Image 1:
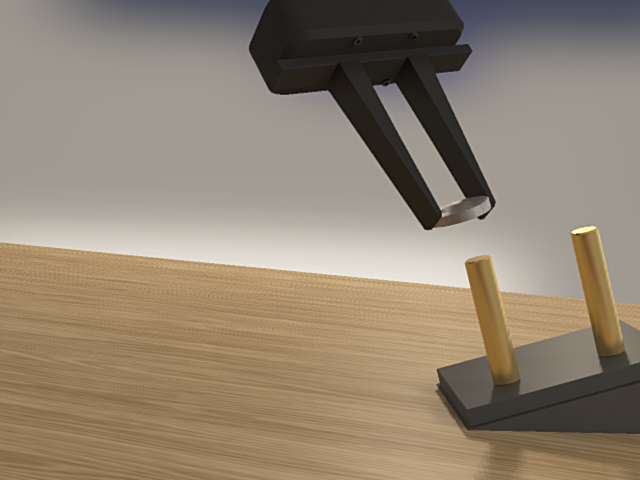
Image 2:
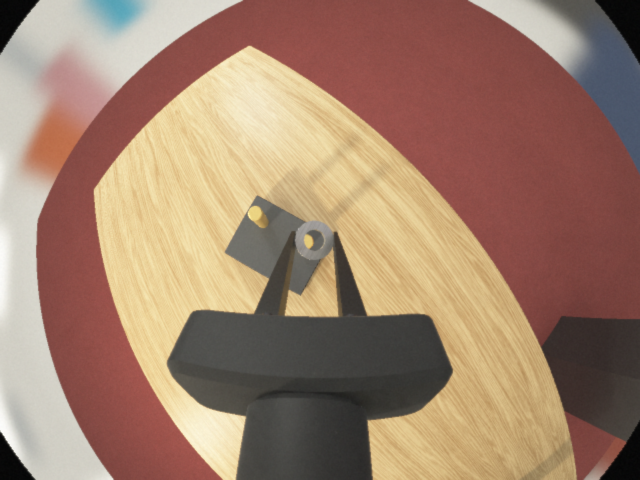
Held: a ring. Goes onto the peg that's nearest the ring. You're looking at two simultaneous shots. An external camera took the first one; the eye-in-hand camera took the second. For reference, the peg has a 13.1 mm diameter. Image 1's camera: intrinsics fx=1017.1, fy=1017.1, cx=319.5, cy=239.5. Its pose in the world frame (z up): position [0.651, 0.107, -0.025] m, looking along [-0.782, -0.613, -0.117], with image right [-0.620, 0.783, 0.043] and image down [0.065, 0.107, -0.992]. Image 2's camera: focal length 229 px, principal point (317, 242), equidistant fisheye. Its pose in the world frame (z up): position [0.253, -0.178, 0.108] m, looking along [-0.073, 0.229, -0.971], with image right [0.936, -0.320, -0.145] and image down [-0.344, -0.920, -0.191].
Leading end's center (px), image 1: (459, 216)
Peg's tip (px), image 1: (477, 258)
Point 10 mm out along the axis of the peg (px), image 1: (472, 238)
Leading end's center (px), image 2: (313, 240)
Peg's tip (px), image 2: (306, 241)
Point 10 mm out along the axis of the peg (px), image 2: (307, 241)
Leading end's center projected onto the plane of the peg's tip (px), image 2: (311, 241)
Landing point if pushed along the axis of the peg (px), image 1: (470, 261)

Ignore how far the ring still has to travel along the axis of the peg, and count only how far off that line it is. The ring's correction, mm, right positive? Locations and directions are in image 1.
3.5 mm

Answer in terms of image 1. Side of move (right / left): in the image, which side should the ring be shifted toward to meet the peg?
Right

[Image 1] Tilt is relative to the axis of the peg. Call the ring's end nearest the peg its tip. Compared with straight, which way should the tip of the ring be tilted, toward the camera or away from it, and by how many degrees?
Toward the camera, 3°

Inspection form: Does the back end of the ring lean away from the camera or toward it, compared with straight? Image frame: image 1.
The back end leans 3° toward the camera.

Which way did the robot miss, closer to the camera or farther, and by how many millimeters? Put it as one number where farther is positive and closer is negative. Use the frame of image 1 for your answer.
-2.6 mm

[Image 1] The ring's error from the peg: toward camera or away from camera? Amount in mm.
Toward camera, 2.6 mm.

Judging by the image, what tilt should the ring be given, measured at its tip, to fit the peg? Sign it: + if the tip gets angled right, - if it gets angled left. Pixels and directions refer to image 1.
-3°

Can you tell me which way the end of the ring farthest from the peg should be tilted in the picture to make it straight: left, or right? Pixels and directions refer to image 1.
Right
